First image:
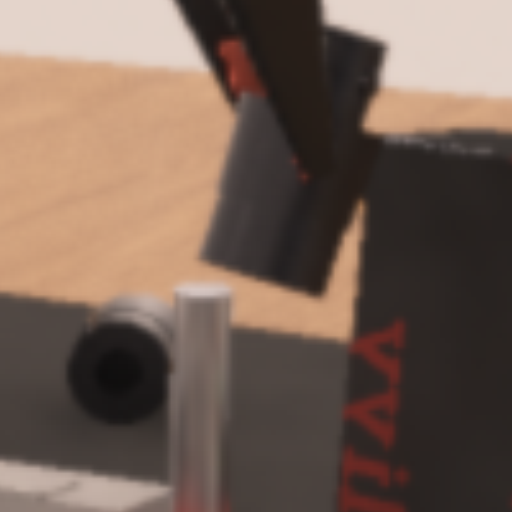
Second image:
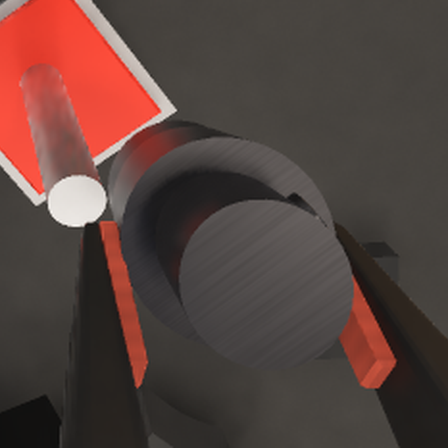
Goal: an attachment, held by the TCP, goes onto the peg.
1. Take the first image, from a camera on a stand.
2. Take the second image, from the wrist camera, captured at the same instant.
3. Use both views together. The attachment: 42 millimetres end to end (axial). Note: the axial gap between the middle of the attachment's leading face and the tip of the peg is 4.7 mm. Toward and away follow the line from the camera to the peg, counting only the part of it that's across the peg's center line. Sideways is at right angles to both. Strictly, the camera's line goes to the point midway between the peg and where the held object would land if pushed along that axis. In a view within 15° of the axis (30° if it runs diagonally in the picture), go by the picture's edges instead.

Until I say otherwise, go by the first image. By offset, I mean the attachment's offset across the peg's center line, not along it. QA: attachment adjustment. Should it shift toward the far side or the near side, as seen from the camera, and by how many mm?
Far side, 12.6 mm
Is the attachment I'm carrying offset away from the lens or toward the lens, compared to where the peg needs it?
It's offset toward the lens.
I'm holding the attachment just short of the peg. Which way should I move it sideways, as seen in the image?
Left.
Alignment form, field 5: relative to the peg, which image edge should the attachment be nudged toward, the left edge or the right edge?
Left edge
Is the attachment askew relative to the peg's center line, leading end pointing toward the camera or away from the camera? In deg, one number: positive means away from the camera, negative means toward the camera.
-13
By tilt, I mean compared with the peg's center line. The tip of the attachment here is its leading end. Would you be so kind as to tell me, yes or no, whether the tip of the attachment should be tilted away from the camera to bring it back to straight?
Yes
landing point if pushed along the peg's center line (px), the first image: (258, 308)
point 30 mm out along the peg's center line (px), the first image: (207, 109)
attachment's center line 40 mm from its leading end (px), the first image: (338, 41)
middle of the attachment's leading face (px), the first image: (259, 280)
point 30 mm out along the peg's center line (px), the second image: (118, 338)
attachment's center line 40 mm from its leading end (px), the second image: (259, 277)
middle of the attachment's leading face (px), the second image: (178, 190)
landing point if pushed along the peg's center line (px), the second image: (169, 174)
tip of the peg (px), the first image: (203, 289)
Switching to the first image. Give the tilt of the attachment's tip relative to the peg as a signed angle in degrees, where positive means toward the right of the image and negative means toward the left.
-17°
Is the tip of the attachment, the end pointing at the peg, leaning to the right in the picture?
No
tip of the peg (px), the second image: (77, 201)
